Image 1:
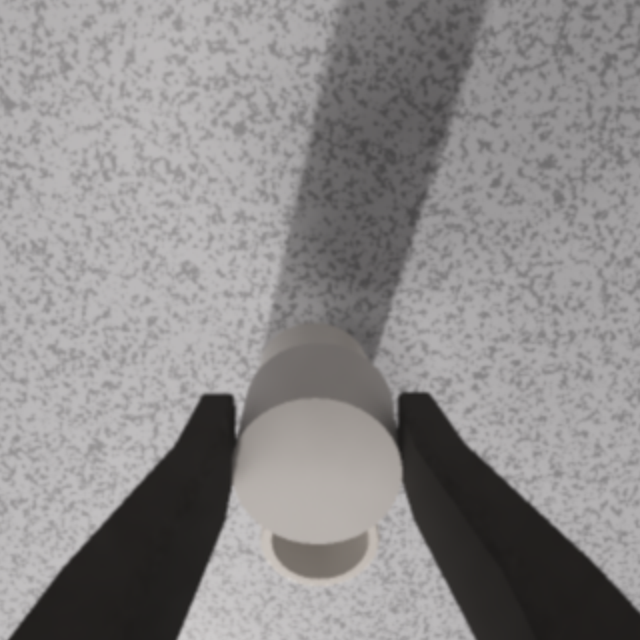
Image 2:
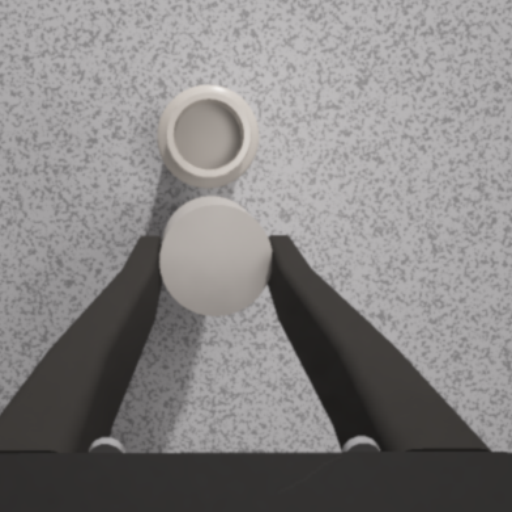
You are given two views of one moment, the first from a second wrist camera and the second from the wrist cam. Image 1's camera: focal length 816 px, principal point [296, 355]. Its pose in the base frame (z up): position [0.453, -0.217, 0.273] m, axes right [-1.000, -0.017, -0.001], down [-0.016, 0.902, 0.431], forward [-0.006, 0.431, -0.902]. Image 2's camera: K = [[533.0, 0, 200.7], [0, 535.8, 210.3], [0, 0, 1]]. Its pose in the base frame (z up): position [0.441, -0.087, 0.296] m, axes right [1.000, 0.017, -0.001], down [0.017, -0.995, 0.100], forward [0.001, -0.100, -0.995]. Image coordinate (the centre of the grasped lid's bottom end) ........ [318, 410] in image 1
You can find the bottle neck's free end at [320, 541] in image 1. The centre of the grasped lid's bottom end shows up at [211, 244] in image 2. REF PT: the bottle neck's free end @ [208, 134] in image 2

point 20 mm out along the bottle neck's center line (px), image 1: [322, 593]
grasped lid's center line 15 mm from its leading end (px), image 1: [317, 441]
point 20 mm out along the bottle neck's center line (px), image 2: [209, 132]
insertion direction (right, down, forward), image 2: [0.00, -0.10, 1.00]
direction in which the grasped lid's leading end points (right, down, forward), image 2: [-0.04, -0.12, 0.99]
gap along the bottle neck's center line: 1 mm
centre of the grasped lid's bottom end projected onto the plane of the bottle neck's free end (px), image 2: [210, 244]
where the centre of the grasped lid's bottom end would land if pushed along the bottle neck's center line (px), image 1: [318, 408]
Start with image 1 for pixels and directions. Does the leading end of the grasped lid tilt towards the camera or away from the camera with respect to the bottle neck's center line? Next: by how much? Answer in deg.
1° away
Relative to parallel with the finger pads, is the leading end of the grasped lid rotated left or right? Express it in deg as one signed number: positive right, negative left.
3
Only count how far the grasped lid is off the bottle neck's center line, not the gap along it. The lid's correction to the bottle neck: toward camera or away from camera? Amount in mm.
Away from camera, 40 mm.
